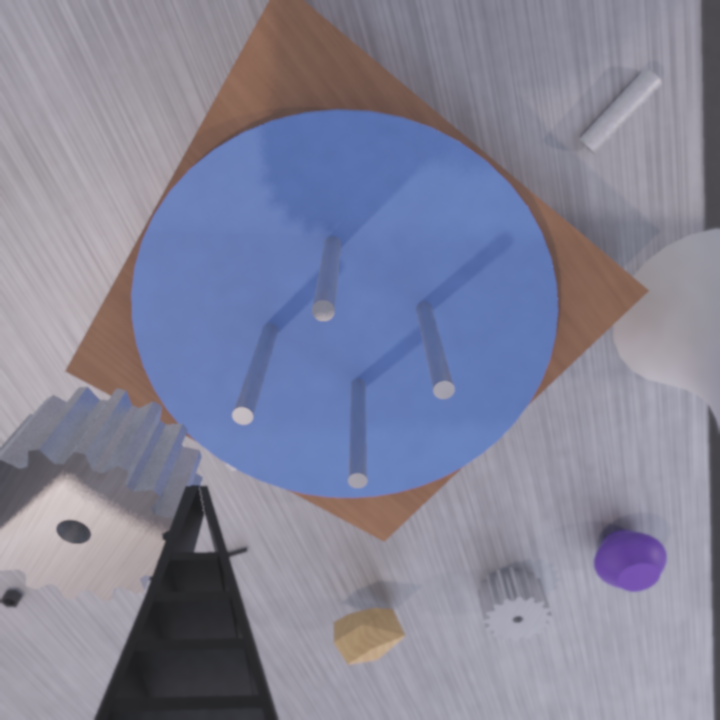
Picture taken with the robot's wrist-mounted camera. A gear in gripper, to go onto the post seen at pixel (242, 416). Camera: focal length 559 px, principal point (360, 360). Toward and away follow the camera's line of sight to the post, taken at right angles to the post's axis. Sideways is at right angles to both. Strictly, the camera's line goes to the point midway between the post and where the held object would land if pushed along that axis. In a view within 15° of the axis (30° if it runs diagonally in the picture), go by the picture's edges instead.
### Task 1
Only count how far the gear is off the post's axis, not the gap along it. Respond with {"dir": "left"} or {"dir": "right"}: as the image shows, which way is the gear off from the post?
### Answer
{"dir": "left"}

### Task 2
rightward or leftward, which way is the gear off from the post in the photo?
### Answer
leftward

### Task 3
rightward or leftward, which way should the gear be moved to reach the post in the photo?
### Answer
rightward

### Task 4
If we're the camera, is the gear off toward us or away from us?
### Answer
toward us

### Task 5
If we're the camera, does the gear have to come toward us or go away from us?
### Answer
away from us
